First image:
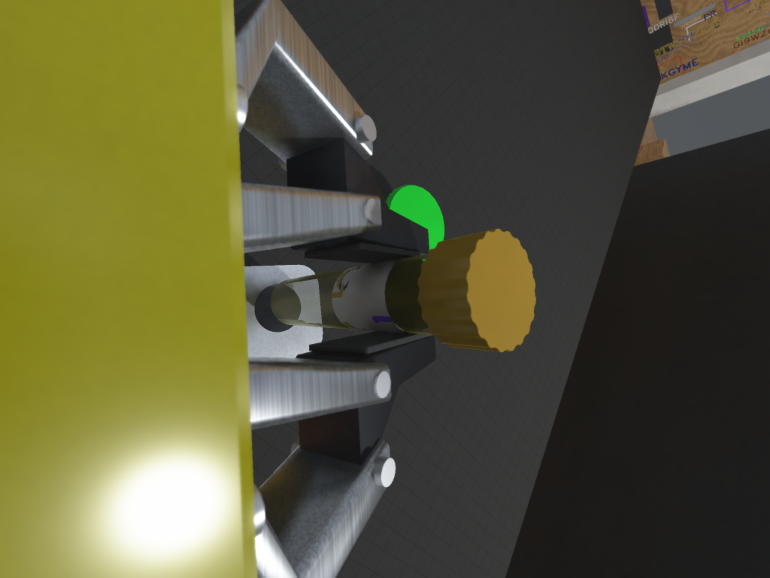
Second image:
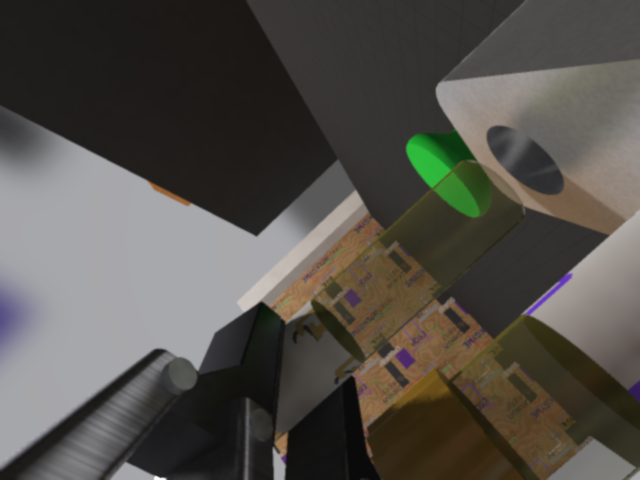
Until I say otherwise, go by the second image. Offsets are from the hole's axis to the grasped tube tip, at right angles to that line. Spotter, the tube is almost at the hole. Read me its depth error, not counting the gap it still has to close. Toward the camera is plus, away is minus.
-3.5 mm
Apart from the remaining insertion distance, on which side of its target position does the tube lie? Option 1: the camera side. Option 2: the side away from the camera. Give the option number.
2
